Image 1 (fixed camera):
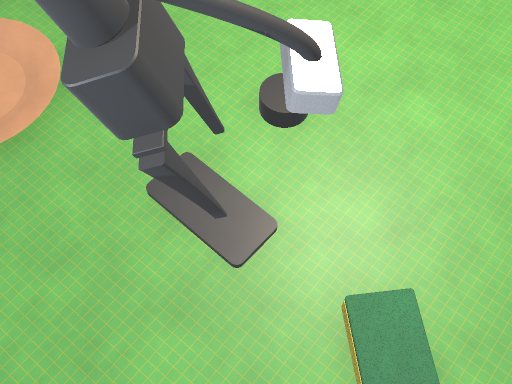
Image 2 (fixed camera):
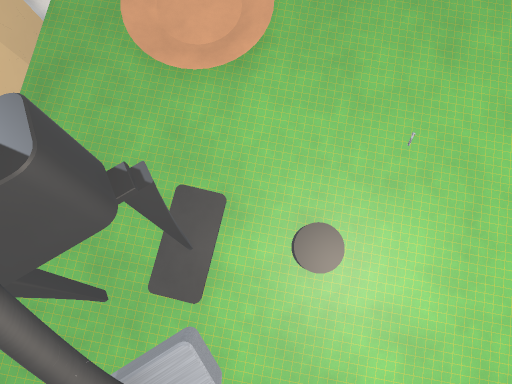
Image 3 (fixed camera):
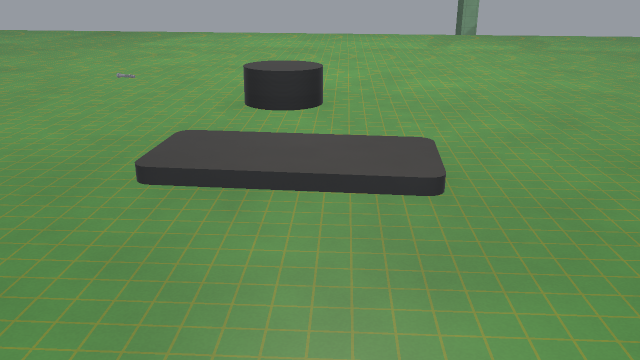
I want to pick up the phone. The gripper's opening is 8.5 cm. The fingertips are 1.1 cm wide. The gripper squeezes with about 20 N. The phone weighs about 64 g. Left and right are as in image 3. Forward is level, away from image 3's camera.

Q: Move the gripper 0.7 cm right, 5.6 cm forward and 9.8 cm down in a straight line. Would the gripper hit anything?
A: No.
